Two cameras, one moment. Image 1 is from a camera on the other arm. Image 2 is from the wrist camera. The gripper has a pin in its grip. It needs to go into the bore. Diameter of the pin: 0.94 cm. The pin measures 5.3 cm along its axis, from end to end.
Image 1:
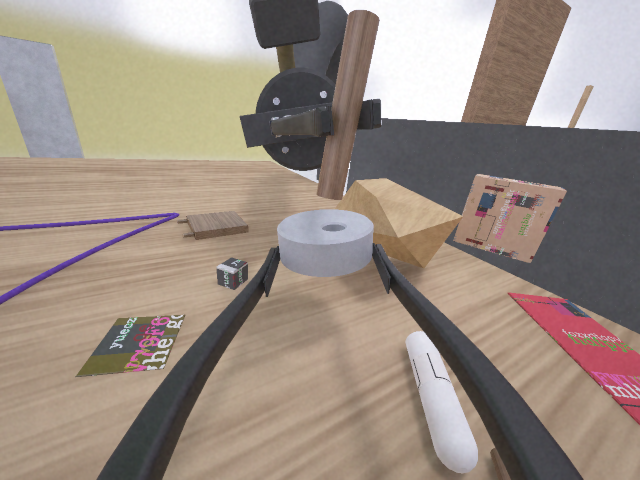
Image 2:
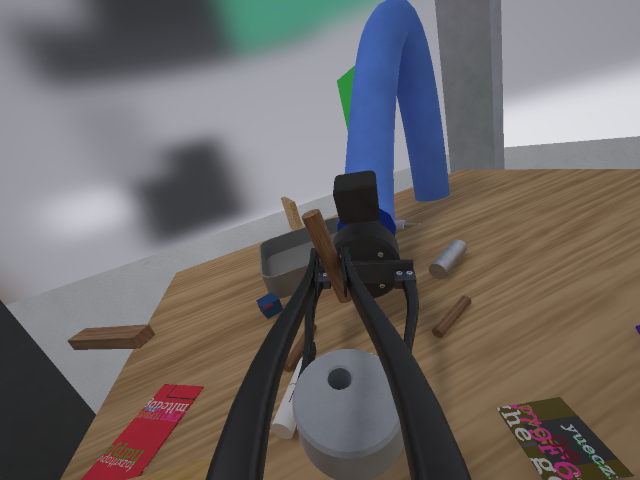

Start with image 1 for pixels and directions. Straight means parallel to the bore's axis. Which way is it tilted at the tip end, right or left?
left

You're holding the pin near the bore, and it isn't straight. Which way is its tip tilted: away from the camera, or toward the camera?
toward

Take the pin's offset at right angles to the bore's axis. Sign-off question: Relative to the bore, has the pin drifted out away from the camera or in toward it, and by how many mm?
In toward the camera, 31.8 mm

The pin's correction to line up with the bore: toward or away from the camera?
Away

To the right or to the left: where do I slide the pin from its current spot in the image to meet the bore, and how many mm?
To the right, 1.5 mm

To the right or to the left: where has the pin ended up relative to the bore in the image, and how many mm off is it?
To the left, 1.5 mm
